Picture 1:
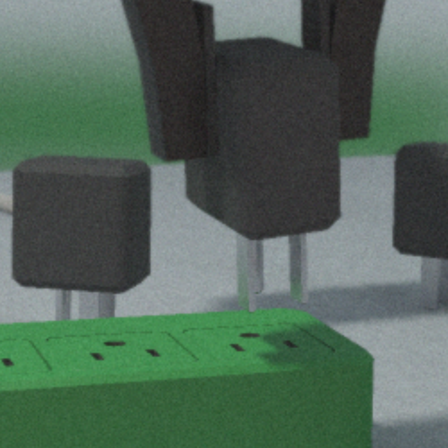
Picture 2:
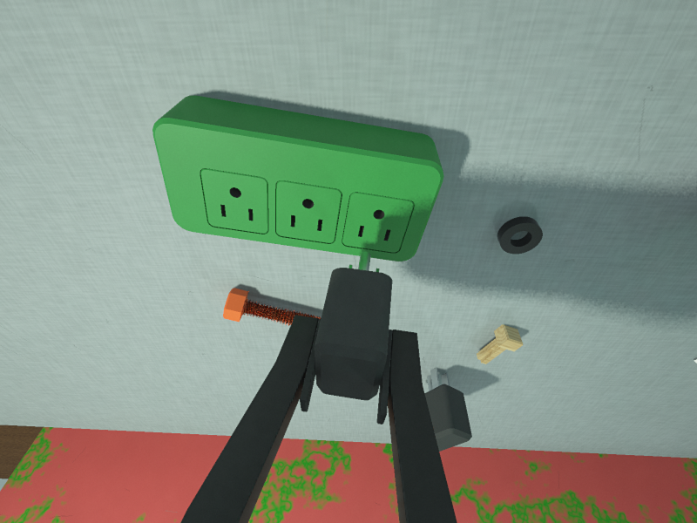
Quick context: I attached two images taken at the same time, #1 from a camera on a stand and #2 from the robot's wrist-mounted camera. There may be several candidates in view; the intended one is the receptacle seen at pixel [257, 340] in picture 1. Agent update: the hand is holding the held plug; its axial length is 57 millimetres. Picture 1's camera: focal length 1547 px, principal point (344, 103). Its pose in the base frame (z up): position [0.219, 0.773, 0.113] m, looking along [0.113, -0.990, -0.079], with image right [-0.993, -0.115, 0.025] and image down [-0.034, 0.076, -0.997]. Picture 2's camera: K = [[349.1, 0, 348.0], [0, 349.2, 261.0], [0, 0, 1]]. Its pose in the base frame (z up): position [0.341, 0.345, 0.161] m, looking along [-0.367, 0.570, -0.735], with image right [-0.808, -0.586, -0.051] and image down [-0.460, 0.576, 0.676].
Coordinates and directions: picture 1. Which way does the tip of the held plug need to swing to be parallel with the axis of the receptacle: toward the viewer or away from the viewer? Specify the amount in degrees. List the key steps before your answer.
If it were straight, the held plug would be seen about 78° from end-on
It's seen about 72° from end-on
Its tail end leans 78 - 72 = 6° toward the viewer, so its tip points away from the viewer
=> 6° toward
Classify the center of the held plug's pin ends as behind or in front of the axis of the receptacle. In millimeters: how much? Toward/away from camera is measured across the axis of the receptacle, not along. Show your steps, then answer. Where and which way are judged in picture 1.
Picture 1: tip at (263, 298), receptacle at (257, 340)
Picture 2: tip at (364, 263), receptacle at (376, 224)
Let g be the gap along the axis, d the offset away from picture 1's camera, and s the offset to the right in picture 1
s ≈ 1.4 mm
In picture 1 it looks 9.5 mm out along the axis: 0.97 g + 0.23 d = 9.5
In picture 2 it looks 17.6 mm out along the axis: 0.6 g - 0.69 d + 0.4 s = 17.6
Solving: g = 13.0 mm, d = -13.4 mm
=> 13.4 mm in front
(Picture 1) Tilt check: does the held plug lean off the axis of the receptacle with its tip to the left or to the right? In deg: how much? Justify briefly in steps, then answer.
Tip at (263, 298)
50 mm back along its center line: (258, 79)
If it were straight, that would be at (268, 76)
The difference has a component of 10.5 px to the left
At about 4.54 px/mm, that's 10.5 / 4.54 = 2.3 mm
Its tail end leans asin(2.3 / 50) = 3° that way, so its tip points to the right
=> 3° right
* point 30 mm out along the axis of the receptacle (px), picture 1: (259, 214)
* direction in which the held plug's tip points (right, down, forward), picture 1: [0.02, 0.98, 0.19]
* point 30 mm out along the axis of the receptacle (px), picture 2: (376, 269)
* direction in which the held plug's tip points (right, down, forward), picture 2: [0.14, -0.73, 0.67]
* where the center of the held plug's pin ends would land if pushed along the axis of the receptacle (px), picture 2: (365, 245)
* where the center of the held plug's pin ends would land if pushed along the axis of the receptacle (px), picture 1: (262, 354)
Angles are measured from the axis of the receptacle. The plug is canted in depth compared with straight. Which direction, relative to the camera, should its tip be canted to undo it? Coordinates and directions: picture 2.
Away from the camera
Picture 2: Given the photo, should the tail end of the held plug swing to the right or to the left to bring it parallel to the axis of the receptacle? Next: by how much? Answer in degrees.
5° right
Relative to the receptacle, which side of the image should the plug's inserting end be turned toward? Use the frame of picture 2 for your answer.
Left
